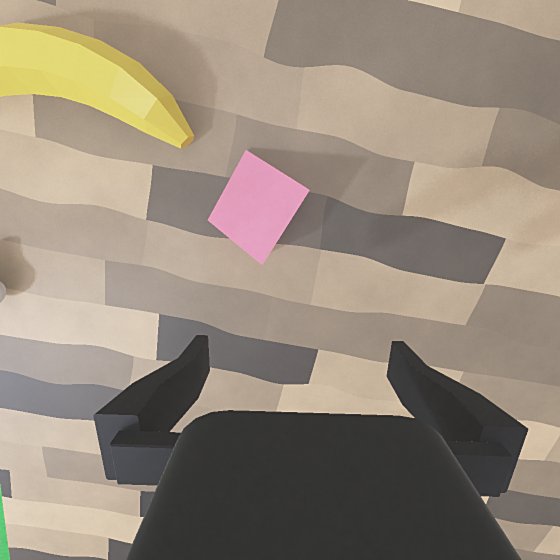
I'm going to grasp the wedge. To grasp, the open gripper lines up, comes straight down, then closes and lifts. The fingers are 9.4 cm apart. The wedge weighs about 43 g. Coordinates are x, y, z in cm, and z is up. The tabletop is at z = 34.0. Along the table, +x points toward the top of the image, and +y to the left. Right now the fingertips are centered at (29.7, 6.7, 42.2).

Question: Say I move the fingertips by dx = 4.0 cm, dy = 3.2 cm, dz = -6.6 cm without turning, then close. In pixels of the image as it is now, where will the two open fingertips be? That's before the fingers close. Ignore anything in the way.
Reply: (183, 253) and (317, 256)

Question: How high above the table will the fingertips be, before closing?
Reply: 1.6 cm

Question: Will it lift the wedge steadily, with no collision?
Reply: No

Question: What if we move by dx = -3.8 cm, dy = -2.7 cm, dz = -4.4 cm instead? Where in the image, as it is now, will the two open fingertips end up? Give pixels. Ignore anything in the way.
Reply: (266, 367) and (400, 371)

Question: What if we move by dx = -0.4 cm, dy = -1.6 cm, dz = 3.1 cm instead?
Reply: (229, 401) and (452, 408)
